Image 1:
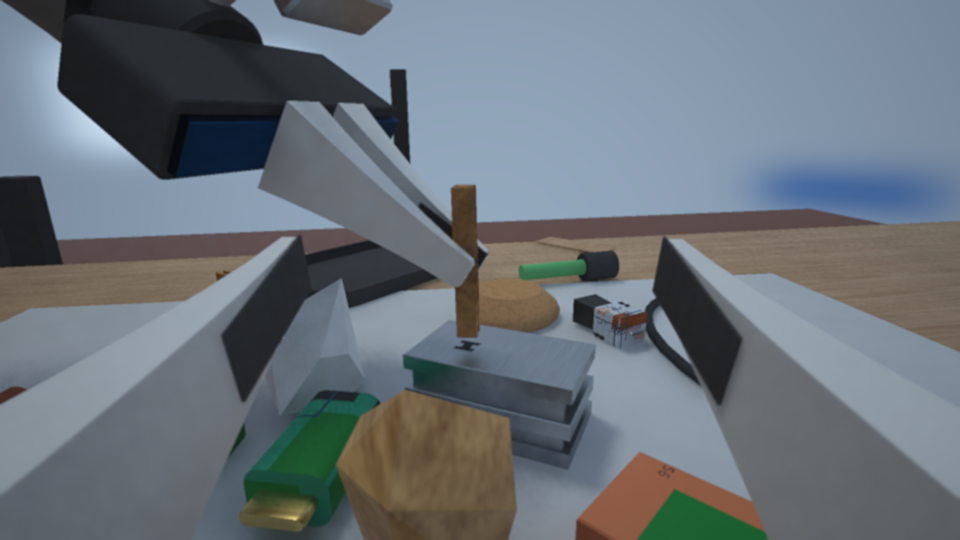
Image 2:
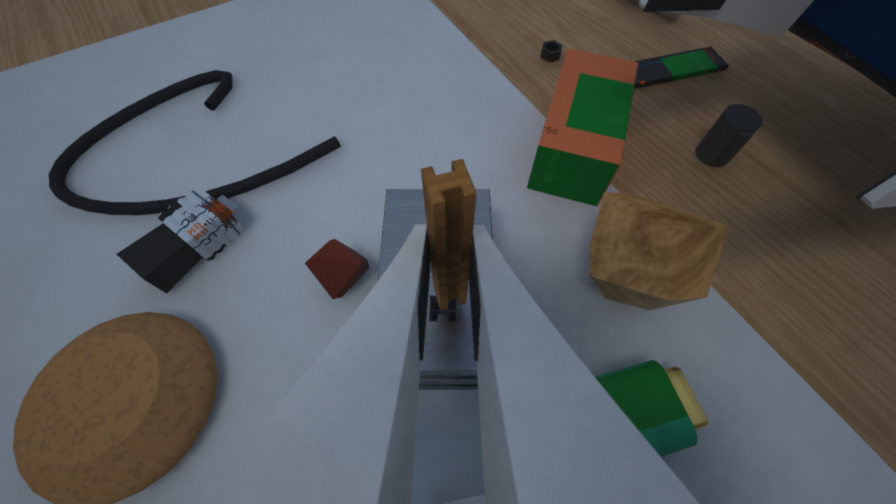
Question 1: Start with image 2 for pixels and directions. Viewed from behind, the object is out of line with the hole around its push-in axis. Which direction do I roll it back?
Clockwise
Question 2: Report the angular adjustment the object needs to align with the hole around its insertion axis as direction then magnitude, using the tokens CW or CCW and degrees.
CW 17
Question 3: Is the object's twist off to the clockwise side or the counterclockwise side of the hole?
counterclockwise
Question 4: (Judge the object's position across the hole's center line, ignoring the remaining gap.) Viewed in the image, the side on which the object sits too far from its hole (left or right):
Right
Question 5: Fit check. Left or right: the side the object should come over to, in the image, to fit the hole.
Left
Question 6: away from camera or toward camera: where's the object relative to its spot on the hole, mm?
away from camera, 2.1 mm
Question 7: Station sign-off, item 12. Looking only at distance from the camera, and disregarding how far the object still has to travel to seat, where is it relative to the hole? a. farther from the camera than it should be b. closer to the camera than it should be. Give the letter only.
a
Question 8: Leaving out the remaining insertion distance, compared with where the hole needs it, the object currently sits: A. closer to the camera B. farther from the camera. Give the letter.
B
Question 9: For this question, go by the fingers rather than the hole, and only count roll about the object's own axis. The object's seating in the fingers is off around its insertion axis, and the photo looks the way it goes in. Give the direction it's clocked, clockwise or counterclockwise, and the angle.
counterclockwise, 17°
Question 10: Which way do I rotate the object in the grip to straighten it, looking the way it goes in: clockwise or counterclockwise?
clockwise
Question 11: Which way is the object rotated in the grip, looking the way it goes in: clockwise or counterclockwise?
counterclockwise
